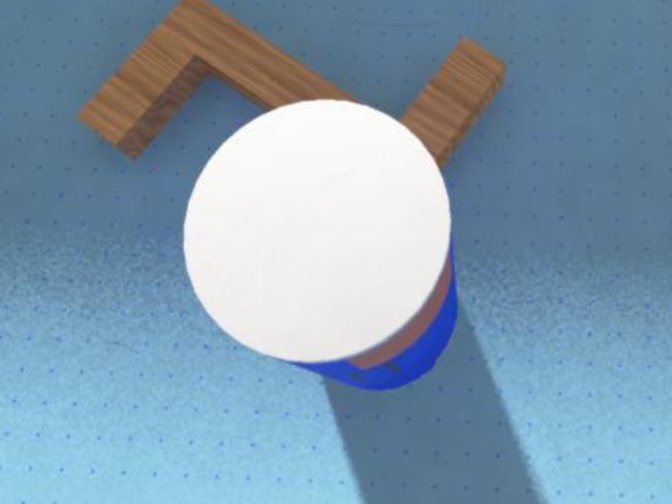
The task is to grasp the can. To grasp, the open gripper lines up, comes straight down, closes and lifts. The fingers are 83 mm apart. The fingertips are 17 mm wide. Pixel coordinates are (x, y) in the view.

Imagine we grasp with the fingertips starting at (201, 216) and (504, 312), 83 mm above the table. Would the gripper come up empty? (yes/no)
no
